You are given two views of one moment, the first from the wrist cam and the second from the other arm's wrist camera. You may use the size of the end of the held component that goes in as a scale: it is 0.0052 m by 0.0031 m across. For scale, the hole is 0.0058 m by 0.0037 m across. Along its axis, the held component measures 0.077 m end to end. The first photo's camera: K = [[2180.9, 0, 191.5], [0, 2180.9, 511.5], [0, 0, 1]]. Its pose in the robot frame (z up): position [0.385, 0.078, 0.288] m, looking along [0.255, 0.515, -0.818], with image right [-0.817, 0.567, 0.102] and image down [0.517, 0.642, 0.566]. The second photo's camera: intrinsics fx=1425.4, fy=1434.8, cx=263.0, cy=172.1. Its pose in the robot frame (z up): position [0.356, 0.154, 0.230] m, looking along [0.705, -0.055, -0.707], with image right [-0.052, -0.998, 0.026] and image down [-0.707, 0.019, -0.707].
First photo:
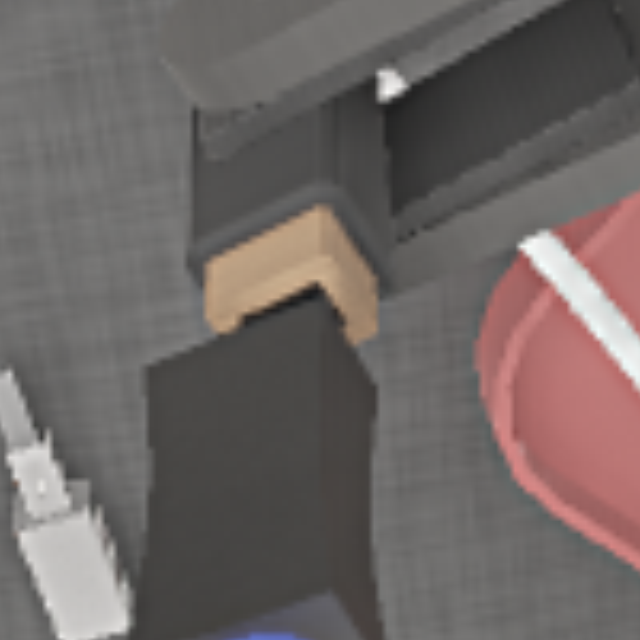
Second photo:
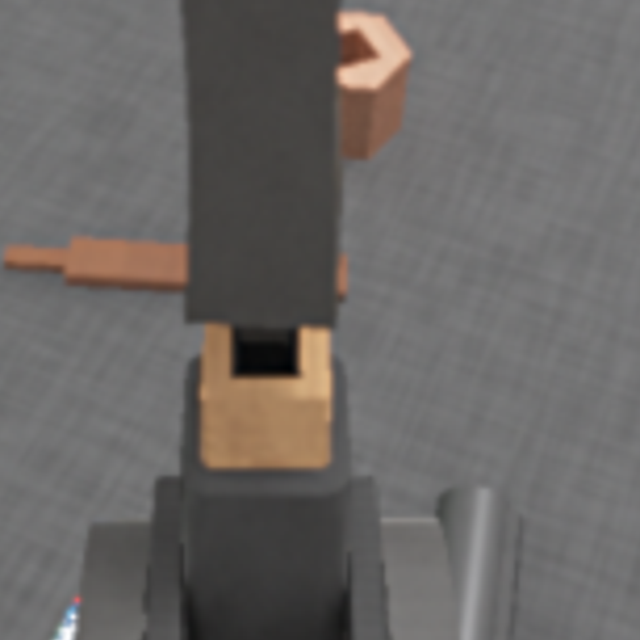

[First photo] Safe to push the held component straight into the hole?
No. Roll the held component 4° counterclockwise, as seen from its rear end. Move the held component 2.1 mm right and 1.0 mm toward the camera. Then guide it straight in.

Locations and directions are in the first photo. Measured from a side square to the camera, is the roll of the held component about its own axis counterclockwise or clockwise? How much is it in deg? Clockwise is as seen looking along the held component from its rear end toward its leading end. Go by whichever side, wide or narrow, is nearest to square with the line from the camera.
Counterclockwise, 27°
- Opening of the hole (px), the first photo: x=292, y=322
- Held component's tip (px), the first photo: x=261, y=336
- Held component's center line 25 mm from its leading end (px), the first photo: x=259, y=589
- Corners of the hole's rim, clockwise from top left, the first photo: x=240, y=320, x=316, y=284, x=343, y=323, x=268, y=359
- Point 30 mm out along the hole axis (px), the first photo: x=299, y=632
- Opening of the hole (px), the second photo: x=265, y=341
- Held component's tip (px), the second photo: x=267, y=314
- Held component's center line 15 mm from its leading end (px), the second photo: x=268, y=107
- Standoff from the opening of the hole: 0.2 mm
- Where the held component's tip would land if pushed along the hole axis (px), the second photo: x=267, y=316
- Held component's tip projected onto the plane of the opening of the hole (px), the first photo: x=261, y=335
